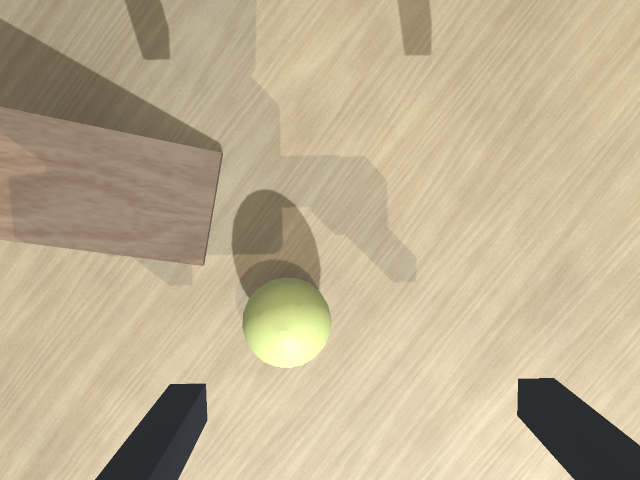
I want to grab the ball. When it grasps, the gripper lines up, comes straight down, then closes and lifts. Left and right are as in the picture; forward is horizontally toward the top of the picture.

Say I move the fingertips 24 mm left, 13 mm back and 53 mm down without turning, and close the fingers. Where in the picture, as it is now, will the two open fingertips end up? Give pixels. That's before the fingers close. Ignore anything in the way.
(177, 372) and (390, 368)

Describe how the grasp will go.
A finger catches its edge, and pushes it aside.

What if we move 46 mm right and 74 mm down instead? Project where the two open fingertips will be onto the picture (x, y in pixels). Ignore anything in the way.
(362, 321) and (553, 318)
